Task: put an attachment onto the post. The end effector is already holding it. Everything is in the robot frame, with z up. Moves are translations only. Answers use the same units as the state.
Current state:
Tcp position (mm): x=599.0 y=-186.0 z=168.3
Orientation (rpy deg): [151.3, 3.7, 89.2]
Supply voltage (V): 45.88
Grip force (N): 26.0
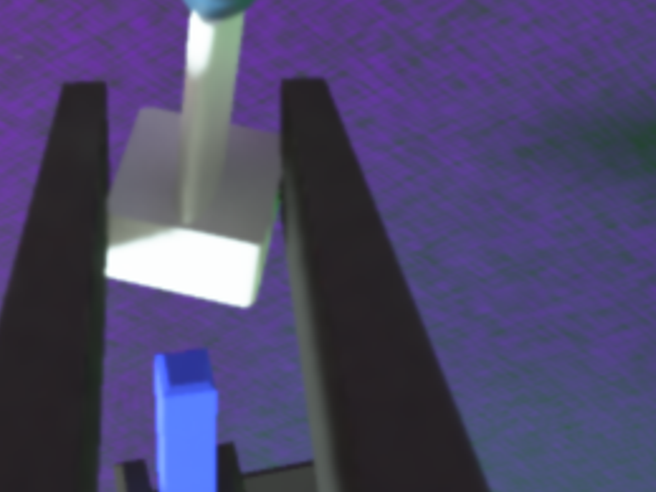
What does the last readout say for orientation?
[151.3, 3.7, 89.2]
